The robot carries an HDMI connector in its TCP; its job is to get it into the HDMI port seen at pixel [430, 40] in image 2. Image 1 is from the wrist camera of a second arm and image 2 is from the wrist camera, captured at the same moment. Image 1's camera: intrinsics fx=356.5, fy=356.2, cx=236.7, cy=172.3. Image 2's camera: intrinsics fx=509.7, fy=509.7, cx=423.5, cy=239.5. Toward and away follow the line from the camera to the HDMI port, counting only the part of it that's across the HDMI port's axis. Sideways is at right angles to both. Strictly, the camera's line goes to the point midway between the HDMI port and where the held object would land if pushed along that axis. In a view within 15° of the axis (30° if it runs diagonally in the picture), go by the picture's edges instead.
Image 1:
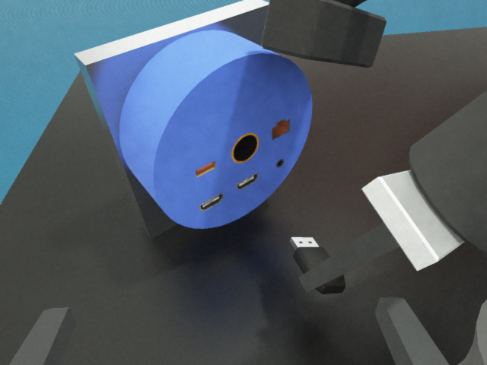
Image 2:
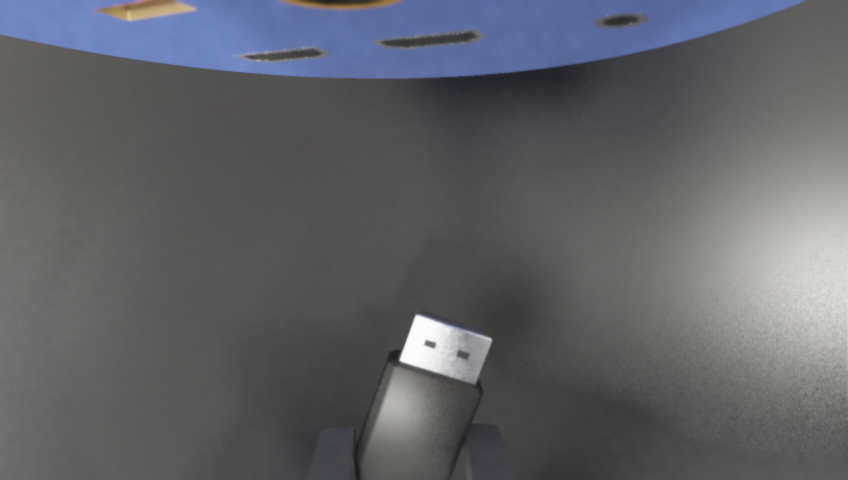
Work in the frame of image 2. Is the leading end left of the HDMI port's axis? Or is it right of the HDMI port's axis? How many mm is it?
4.3 mm right
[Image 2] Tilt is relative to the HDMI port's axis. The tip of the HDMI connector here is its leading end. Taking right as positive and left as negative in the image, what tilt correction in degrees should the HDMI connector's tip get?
-19.0°
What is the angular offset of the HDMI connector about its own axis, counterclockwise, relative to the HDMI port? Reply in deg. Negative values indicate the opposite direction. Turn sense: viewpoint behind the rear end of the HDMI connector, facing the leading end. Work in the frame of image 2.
-25.7
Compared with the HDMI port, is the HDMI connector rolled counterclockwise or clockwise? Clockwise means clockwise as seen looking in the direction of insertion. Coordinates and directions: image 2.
Clockwise
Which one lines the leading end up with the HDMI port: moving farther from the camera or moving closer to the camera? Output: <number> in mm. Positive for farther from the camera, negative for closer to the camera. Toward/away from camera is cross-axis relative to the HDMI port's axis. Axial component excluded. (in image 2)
-9.9
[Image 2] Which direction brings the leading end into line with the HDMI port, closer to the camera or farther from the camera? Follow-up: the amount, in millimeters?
9.9 mm closer
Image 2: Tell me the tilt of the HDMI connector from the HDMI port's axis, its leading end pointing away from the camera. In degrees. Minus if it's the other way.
1.0
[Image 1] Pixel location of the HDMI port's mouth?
(247, 182)
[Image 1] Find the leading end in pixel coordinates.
(300, 240)
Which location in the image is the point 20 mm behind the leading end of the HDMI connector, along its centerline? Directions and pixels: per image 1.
(318, 266)
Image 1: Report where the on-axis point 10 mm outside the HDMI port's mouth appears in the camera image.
(257, 191)
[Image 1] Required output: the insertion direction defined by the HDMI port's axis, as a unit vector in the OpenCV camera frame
[-0.60, -0.52, 0.61]
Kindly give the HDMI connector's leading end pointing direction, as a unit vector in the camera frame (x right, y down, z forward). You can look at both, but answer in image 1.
[-0.32, -0.52, 0.79]
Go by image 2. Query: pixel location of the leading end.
(453, 323)
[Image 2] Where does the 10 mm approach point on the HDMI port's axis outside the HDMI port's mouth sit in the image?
(429, 110)
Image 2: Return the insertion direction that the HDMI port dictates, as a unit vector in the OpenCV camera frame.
[0.01, -0.99, -0.13]
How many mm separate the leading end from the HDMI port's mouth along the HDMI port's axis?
46.0 mm
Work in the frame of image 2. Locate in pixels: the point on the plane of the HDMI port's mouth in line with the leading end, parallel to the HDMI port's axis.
(457, 55)
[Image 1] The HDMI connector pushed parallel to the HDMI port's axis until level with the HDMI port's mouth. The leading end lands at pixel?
(248, 193)
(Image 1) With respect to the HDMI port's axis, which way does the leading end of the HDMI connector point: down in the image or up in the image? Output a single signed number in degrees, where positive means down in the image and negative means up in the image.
-11.0
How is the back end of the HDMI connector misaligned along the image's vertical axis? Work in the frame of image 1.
Tilted down
